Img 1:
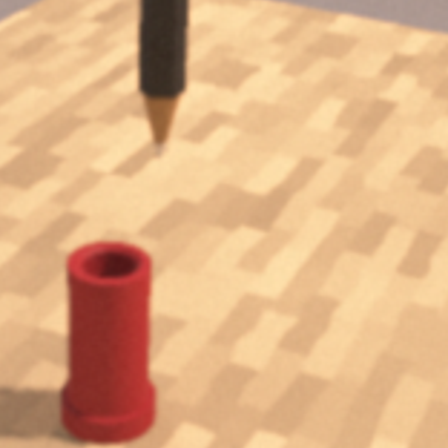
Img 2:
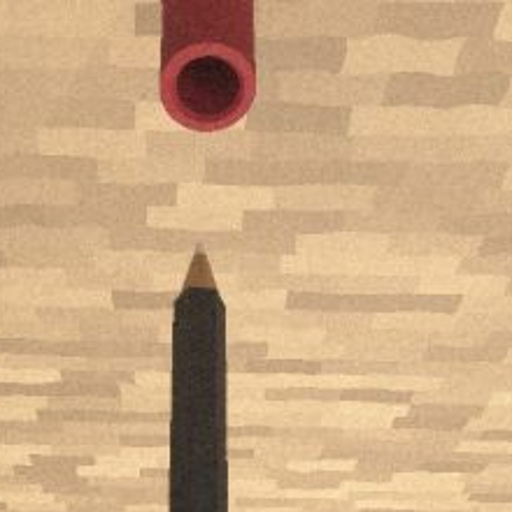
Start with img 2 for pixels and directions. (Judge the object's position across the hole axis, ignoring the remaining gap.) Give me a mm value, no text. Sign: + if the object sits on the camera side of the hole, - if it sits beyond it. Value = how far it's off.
-12.5
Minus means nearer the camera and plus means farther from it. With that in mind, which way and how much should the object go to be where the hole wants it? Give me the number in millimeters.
-12.5 mm
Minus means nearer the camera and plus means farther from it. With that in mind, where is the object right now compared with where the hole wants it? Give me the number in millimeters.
+12.5 mm
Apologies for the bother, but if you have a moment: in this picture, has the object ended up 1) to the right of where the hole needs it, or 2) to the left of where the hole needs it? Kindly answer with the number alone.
2
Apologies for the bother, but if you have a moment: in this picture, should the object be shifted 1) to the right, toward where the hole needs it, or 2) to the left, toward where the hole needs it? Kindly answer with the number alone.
1
